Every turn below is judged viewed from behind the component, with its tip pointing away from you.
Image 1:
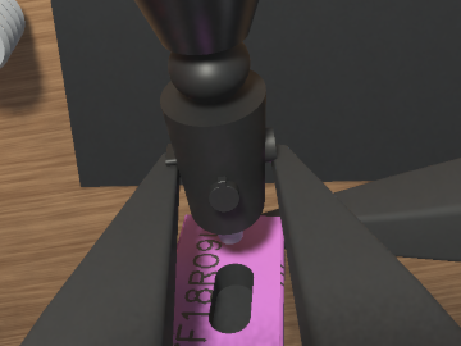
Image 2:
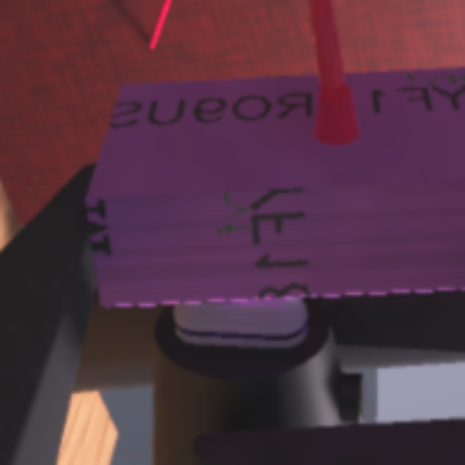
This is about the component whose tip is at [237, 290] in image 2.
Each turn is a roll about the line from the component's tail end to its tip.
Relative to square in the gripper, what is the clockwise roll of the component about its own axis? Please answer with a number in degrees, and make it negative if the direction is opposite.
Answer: 0
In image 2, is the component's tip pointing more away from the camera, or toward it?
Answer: Toward
